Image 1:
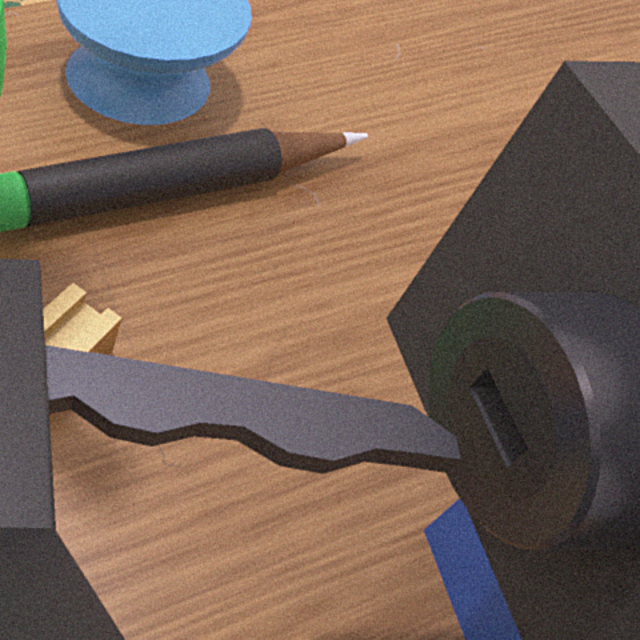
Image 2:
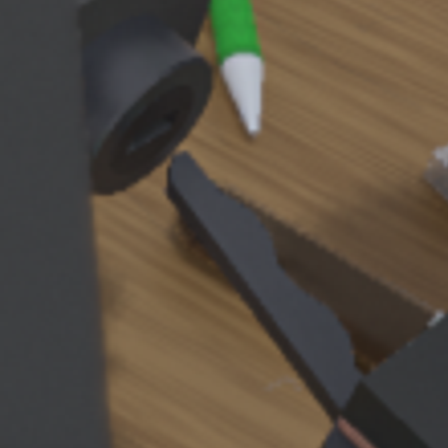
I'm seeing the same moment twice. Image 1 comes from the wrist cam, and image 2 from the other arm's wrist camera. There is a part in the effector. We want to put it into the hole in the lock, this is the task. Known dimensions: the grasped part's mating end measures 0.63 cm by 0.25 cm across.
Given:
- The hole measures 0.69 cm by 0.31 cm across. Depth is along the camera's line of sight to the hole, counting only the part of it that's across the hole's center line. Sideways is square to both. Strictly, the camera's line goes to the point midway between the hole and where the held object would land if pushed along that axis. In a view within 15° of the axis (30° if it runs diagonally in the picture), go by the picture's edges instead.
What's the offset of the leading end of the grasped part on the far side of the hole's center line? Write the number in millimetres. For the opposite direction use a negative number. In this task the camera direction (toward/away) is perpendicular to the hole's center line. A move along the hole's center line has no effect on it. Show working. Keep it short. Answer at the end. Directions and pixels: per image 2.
Image 2: tip at (177, 159), hole at (153, 130)
Image 1: tip at (451, 455), hole at (497, 416)
Let g be the gap along the axis, d the offset away from image 2's camera, and s the offset downward in image 2
s ≈ 0.6 mm
In image 2 it looks 4.0 mm out along the axis: 0.93 g + 0.37 d = 4.0
In image 1 it looks 2.9 mm across the axis (down is positive): 0.92 d - 0.39 s = 2.9
Solving: g = 2.9 mm, d = 3.4 mm
Answer: 3.4
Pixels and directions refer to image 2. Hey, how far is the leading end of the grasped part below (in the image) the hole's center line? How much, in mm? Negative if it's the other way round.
0.6
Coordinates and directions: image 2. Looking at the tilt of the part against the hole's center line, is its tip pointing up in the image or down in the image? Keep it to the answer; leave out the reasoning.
Up
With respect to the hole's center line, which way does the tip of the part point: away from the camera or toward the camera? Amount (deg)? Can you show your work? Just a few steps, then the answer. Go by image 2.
If it were straight, the part would be seen about 70° from end-on
It's seen about 63° from end-on
Its tail end leans 70 - 63 = 7° toward the camera, so its tip points away from the camera
Answer: Away, 7 deg
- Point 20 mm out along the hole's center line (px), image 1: (243, 419)
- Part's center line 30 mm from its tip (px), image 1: (71, 390)
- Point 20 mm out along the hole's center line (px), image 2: (290, 255)
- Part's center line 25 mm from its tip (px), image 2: (314, 341)
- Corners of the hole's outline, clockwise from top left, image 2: (133, 134), (178, 107), (172, 126), (127, 153)
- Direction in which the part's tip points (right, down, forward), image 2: [-0.46, -0.66, 0.59]
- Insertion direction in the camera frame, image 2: [-0.64, -0.59, 0.49]
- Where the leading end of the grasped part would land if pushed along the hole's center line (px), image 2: (157, 142)
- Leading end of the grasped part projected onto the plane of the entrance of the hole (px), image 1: (488, 454)
